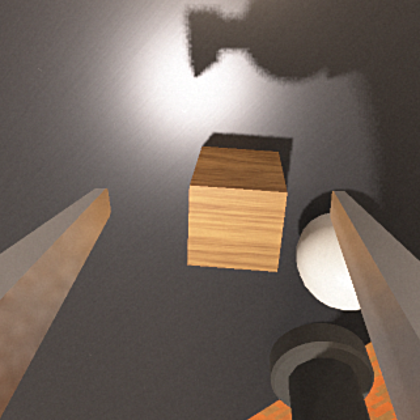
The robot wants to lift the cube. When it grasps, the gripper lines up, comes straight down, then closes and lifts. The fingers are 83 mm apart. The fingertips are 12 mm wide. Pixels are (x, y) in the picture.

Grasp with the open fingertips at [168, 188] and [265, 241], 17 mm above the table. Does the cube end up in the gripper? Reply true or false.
false
